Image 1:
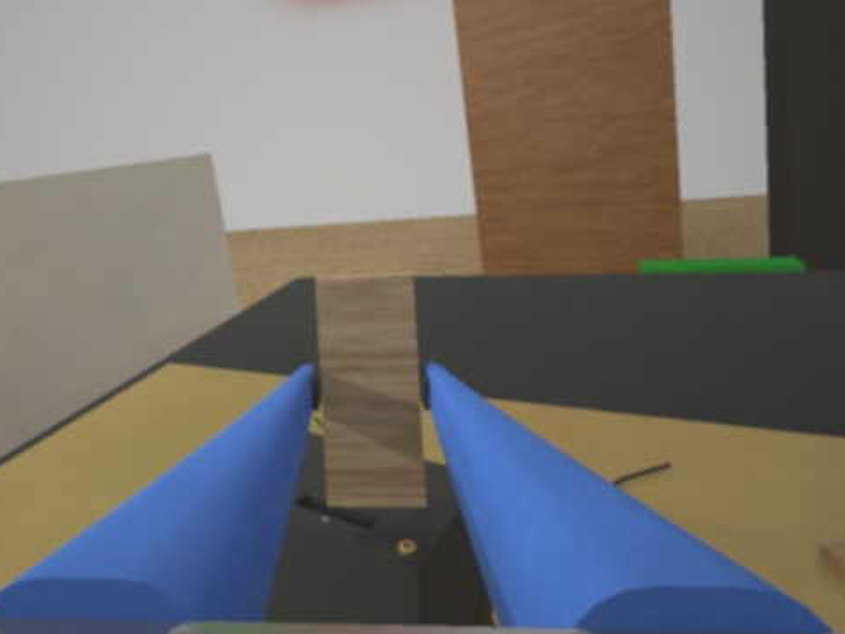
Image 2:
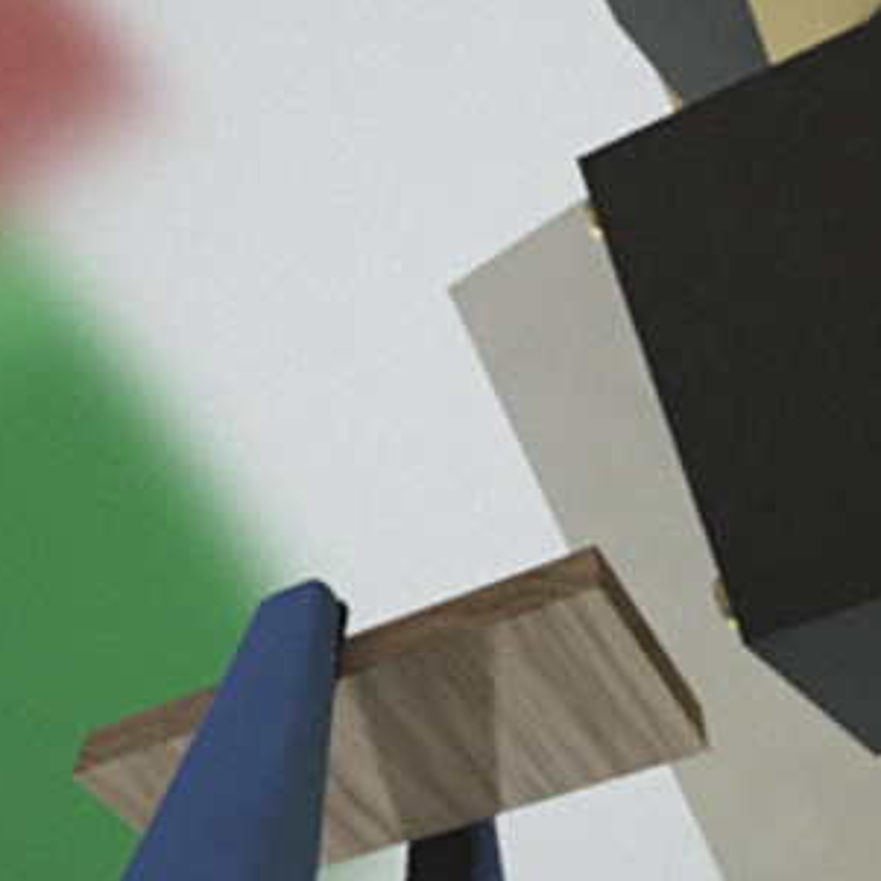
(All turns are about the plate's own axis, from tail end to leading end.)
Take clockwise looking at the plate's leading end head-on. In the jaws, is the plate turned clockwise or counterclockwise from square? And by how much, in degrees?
3° counterclockwise
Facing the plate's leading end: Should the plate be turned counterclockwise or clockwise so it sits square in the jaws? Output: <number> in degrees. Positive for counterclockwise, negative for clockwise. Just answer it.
-3
